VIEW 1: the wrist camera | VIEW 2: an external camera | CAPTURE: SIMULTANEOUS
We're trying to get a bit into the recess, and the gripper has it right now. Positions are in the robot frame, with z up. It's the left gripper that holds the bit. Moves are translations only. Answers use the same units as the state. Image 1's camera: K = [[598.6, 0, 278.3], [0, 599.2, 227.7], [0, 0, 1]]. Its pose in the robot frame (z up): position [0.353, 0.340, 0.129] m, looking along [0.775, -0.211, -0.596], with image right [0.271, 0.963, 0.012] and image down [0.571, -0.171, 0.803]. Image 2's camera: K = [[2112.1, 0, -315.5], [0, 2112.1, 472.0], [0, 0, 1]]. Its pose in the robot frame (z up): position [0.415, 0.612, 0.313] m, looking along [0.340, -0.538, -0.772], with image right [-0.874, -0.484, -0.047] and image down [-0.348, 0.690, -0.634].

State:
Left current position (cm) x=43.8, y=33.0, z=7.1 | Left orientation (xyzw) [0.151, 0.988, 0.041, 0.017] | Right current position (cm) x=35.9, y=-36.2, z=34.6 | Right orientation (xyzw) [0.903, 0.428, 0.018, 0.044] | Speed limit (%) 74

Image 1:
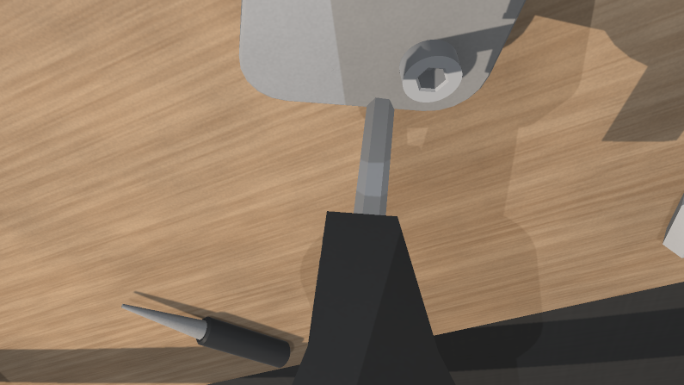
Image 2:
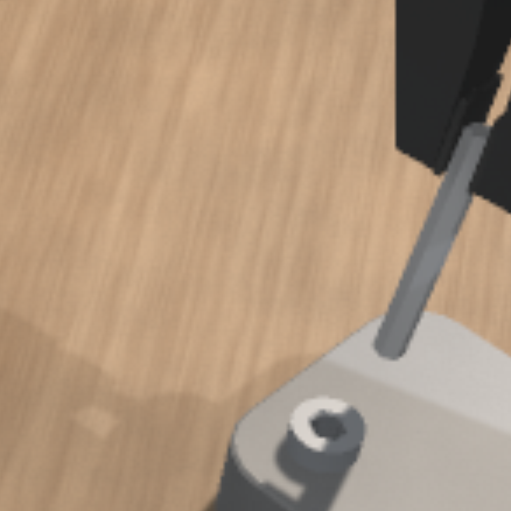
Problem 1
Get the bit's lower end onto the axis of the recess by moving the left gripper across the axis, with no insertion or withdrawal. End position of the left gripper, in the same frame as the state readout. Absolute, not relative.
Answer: x=44.3, y=34.2, z=7.1
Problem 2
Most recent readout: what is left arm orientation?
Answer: [0.151, 0.988, 0.041, 0.017]
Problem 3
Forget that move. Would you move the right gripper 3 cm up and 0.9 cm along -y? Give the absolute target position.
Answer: x=35.9, y=-37.1, z=37.6
